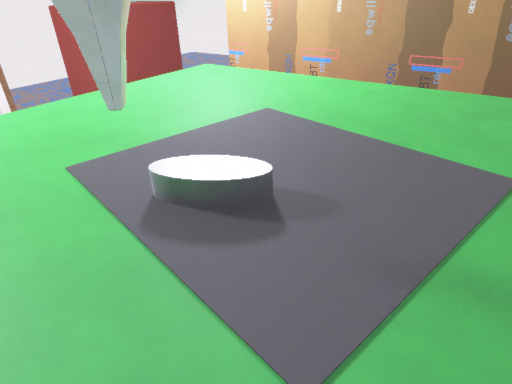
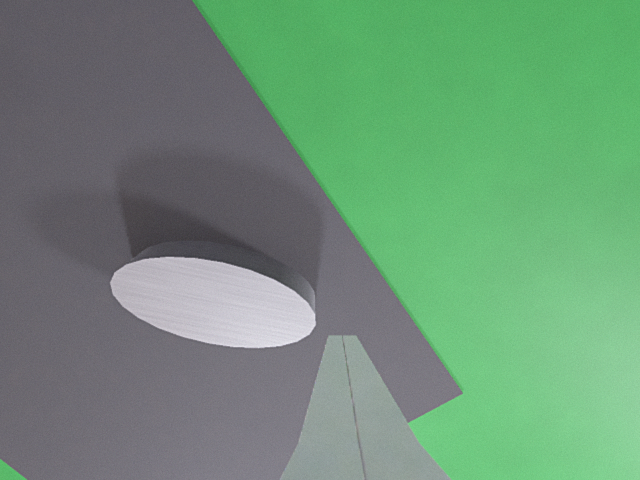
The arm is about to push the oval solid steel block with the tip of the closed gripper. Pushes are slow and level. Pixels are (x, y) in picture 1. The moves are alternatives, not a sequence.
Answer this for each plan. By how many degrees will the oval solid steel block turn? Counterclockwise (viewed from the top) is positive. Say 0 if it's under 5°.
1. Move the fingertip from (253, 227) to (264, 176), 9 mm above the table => 32
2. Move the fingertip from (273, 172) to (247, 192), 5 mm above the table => -25
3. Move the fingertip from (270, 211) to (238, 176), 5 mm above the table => 41
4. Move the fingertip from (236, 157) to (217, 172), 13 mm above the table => 0
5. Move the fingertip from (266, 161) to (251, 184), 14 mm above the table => -31
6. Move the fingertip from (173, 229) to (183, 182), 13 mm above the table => -22
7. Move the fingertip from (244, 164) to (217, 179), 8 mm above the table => 0
